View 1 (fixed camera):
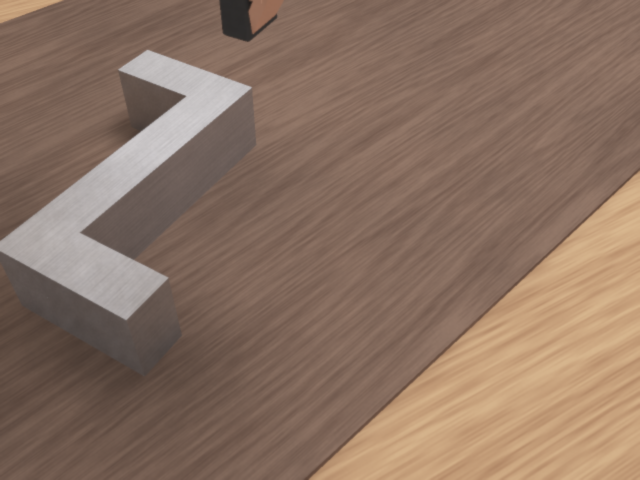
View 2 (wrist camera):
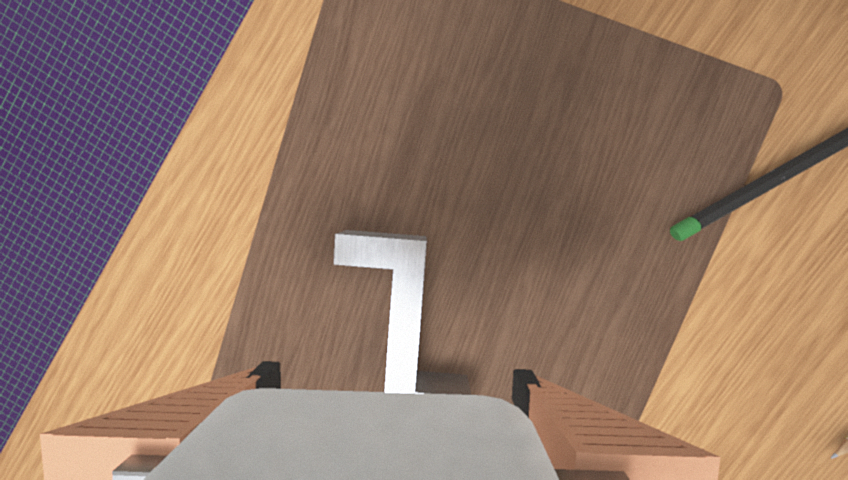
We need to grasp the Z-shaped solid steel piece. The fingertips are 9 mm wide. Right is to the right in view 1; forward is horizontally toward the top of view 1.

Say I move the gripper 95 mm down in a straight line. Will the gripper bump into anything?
Yes.
